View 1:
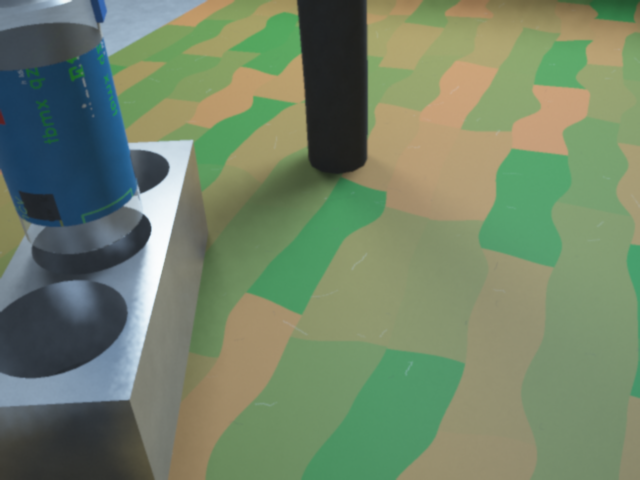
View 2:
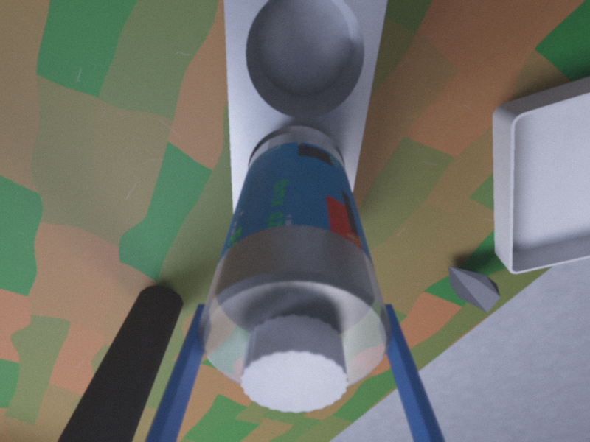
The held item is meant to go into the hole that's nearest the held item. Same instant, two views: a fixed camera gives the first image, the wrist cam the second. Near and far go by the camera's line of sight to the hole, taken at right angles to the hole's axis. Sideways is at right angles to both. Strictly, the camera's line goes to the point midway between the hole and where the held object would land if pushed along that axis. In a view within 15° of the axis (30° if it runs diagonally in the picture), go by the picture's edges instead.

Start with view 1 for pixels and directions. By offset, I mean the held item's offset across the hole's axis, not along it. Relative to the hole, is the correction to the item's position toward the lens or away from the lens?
Away from the lens
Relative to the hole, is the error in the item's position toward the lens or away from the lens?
Toward the lens
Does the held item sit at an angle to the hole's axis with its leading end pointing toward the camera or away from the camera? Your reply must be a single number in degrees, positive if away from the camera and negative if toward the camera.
0
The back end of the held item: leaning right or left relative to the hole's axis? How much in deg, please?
0 degrees
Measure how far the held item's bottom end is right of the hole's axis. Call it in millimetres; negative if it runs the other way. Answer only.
-0.9
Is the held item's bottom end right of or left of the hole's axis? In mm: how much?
left, 0.9 mm
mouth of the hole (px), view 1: (92, 237)
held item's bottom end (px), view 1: (86, 221)
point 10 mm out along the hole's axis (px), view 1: (88, 222)
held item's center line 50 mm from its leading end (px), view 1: (60, 137)
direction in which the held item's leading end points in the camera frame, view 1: [0.03, 0.80, 0.60]
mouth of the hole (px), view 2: (296, 174)
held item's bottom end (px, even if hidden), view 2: (296, 179)
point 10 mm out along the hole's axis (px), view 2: (296, 181)
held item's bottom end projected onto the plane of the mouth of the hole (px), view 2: (296, 171)
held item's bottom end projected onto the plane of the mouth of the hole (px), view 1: (91, 239)
